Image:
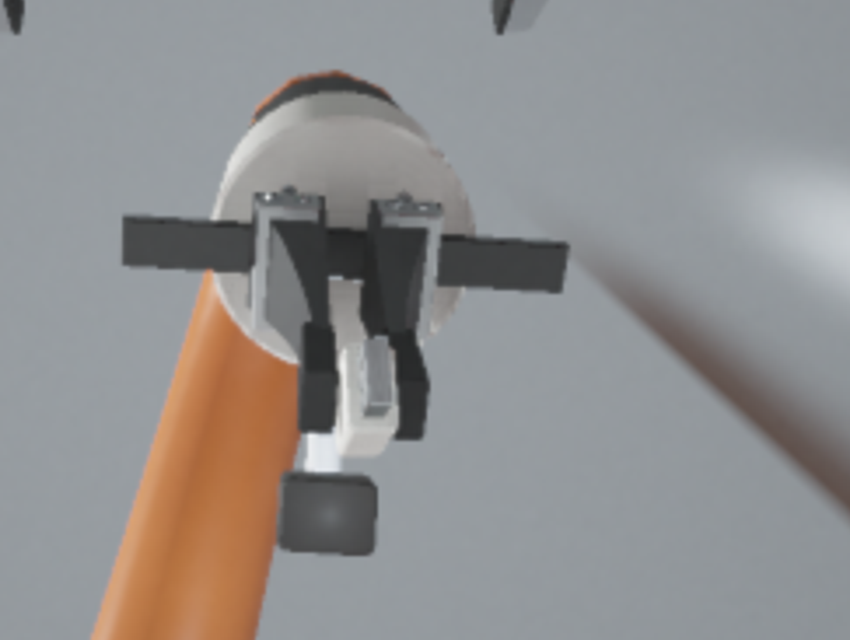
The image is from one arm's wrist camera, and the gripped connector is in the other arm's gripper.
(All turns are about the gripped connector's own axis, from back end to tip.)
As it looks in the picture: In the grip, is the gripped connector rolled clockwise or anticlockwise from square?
Anticlockwise

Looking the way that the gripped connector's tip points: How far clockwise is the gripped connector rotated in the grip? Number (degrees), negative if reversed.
6.0
